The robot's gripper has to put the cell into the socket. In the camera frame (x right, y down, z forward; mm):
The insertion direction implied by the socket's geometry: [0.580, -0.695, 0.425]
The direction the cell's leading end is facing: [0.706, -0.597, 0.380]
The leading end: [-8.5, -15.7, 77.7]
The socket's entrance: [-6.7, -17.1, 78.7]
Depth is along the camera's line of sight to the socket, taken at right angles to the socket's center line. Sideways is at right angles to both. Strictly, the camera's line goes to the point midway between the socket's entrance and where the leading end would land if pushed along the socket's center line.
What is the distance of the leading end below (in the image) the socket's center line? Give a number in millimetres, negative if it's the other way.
0
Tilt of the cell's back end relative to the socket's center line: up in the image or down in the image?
up
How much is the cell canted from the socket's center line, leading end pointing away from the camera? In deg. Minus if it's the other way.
-5
